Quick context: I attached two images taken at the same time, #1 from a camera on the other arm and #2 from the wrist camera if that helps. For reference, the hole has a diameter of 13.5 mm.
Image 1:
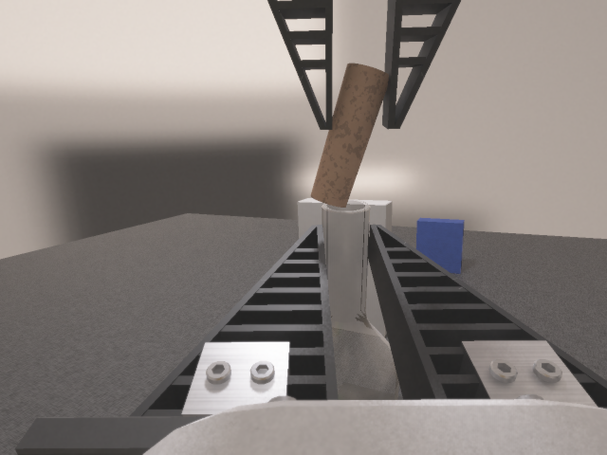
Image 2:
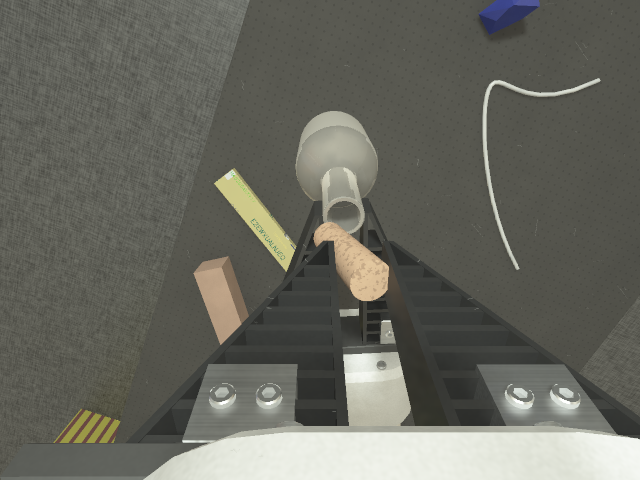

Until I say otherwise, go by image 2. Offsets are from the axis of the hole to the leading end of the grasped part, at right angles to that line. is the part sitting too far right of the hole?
no

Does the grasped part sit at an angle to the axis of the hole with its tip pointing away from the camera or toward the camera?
Away

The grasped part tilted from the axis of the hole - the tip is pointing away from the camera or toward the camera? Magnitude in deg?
Away, 4°

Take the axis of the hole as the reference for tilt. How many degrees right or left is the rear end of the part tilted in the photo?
18° right.

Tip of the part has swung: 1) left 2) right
1

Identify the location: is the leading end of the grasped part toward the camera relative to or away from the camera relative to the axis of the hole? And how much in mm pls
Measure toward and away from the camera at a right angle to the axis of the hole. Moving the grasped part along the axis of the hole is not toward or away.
Away, 6.5 mm

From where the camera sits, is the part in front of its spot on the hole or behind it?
behind

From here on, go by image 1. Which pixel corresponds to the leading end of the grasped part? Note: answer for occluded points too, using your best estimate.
(328, 201)

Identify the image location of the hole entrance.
(345, 205)

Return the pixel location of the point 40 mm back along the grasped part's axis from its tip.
(367, 76)

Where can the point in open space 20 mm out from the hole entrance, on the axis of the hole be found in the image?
(347, 147)

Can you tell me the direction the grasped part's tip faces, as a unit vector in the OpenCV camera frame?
[-0.28, 0.93, 0.25]

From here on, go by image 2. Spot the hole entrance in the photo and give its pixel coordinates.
(343, 216)

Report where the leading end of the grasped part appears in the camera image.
(328, 236)

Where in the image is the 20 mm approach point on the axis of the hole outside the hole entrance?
(347, 239)

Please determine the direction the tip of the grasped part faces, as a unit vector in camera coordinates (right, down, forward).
[-0.30, -0.34, 0.89]

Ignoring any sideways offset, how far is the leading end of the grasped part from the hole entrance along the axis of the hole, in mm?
3.5 mm

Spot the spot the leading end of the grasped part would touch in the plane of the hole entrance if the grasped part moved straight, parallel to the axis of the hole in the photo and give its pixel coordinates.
(328, 233)

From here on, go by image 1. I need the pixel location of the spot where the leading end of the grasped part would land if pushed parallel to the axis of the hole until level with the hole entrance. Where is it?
(328, 211)

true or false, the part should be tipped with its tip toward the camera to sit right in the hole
false
